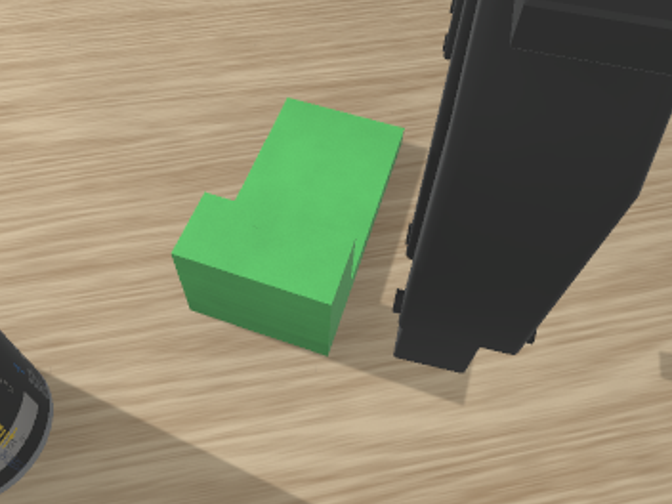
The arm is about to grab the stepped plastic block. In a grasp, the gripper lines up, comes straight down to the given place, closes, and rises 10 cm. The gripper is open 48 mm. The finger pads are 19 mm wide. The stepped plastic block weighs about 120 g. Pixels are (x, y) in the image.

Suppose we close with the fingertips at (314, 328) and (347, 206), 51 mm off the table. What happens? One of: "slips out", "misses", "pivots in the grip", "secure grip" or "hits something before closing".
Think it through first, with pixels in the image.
Way in: clear.
Between the pads: nothing. They close 4 mm short of it.
Answer: misses
